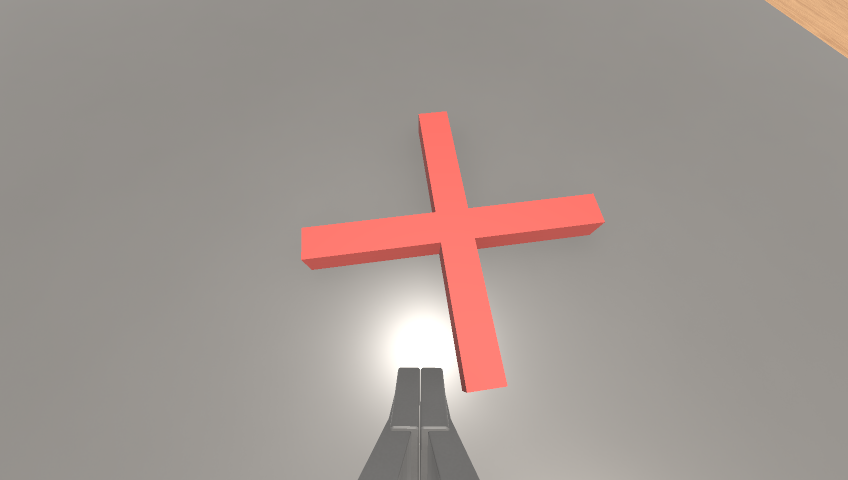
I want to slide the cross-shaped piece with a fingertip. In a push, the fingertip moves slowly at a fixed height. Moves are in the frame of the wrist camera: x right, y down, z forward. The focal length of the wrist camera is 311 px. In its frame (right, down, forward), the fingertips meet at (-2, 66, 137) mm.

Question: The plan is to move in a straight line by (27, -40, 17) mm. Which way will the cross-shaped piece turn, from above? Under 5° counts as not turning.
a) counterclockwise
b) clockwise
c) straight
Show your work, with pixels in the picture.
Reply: The push goes from (420, 390) to (474, 293).
In the picture, it goes mostly up.
The center of mass is at (453, 231).
The push's line passes right of the center of mass.
Pushing up, right of the center of mass, turns it counterclockwise.
Answer: a
